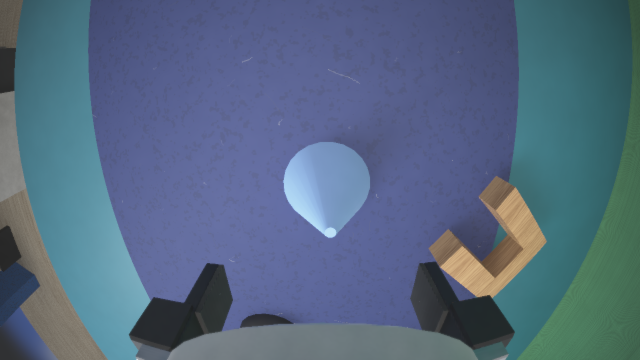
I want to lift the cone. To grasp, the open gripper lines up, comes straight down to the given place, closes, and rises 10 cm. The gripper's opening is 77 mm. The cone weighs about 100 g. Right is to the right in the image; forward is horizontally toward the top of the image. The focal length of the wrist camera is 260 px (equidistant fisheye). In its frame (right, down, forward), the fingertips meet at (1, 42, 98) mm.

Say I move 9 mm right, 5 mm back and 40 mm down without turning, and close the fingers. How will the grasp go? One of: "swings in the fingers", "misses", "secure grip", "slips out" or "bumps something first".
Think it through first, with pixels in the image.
Open fingertips: (266, 242) and (405, 240)
Their height above the table: 82 mm
Way in: clear.
Between the pads: nothing. They close 5 mm short of it.
Answer: misses

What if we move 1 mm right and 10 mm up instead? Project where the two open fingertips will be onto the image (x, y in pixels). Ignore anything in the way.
(223, 299) and (423, 297)

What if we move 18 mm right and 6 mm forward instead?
(269, 275) and (455, 267)

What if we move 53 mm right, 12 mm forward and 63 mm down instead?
(346, 198) and (460, 195)

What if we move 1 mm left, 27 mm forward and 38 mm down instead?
(242, 190) and (398, 189)

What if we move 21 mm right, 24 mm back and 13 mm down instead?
(285, 303) and (434, 295)

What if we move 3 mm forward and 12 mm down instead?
(235, 260) and (407, 259)

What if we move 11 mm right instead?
(255, 284) and (438, 278)

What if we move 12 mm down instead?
(236, 265) and (406, 264)
